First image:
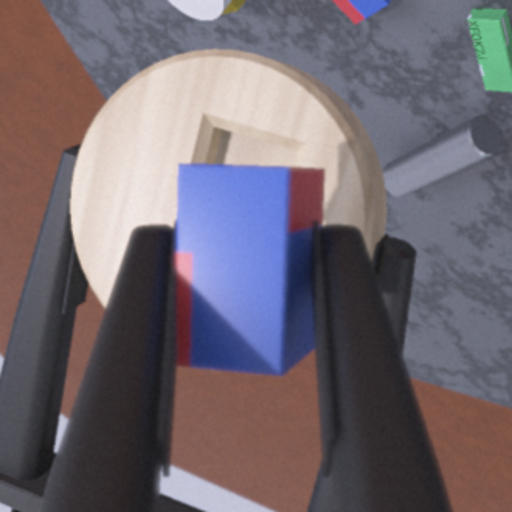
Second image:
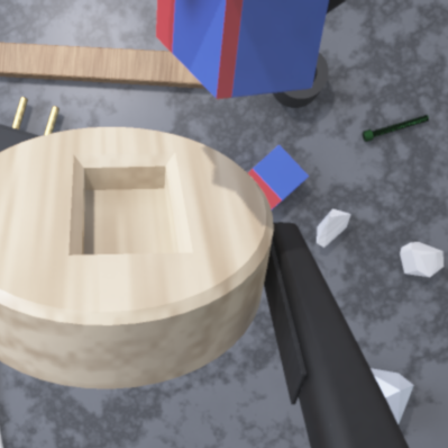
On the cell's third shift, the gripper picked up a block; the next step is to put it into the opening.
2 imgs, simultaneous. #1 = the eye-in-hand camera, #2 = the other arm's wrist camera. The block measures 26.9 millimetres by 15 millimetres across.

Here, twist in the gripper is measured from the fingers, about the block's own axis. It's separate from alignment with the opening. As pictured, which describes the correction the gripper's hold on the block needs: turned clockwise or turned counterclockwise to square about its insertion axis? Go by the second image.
It needs to be turned counterclockwise.

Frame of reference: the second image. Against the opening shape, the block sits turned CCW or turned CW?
CCW

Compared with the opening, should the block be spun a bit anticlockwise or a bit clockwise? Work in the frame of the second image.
clockwise

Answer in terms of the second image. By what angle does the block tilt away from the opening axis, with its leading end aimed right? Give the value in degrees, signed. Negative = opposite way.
-1

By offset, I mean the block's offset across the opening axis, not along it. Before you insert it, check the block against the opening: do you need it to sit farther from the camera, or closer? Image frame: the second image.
Closer

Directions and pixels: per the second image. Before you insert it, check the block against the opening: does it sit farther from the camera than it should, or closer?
Farther

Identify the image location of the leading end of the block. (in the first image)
(274, 255)

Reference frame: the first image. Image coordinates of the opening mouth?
(232, 213)

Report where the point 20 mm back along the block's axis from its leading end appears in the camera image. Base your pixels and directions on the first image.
(236, 267)

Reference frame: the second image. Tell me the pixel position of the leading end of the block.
(227, 62)

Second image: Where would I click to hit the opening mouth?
(127, 198)

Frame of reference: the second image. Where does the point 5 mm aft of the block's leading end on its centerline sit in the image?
(230, 30)

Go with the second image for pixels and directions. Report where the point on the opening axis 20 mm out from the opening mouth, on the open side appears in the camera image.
(127, 96)

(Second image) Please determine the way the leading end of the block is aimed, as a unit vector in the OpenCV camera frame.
[0.00, 0.79, 0.61]

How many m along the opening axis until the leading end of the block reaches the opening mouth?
0.025 m

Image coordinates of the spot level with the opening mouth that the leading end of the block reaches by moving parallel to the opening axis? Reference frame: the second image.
(213, 196)

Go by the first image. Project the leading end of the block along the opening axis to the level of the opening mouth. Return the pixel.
(312, 238)
